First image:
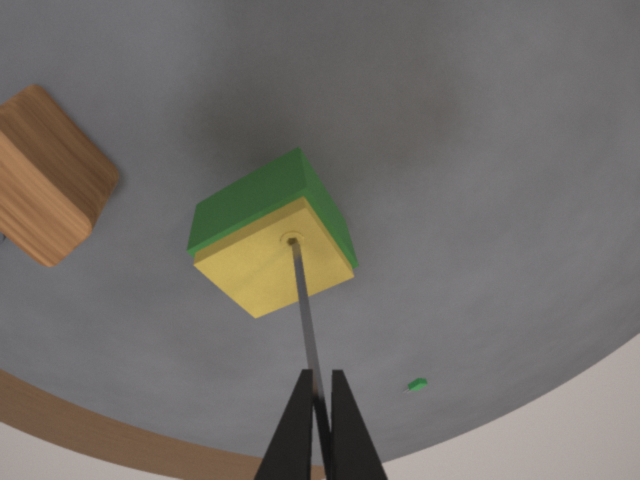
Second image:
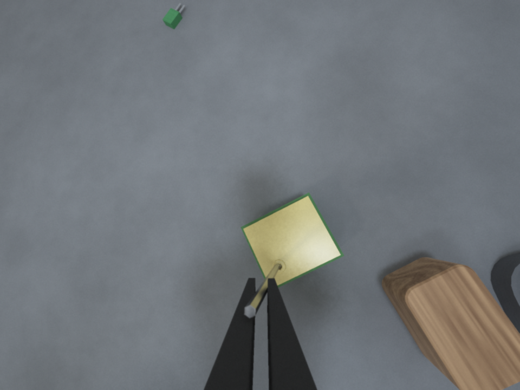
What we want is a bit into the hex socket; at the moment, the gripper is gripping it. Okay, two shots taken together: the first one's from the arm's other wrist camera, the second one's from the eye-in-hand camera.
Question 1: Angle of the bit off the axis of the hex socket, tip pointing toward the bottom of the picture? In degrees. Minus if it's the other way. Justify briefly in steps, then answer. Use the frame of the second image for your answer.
Tip at (277, 266)
50 mm back along its center line: (264, 287)
If it were straight, that would be at (266, 289)
The difference has a component of 1.7 px toward the top of the picture
At about 3.02 px/mm, that's 1.7 / 3.02 = 0.6 mm
Its rear end leans asin(0.6 / 50) = 1° that way, so its tip points toward the bottom of the picture
Final answer: 1
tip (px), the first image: (295, 246)
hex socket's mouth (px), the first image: (292, 242)
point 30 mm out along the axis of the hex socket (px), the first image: (301, 318)
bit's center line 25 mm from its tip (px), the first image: (304, 308)
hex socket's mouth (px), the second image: (278, 266)
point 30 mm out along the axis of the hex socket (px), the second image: (274, 277)
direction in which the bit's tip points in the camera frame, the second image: [0.17, 0.17, 0.97]
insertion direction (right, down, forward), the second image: [0.15, 0.16, 0.98]
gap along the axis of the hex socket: 1.4 mm
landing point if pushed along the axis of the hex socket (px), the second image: (277, 265)
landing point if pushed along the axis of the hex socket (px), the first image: (295, 243)
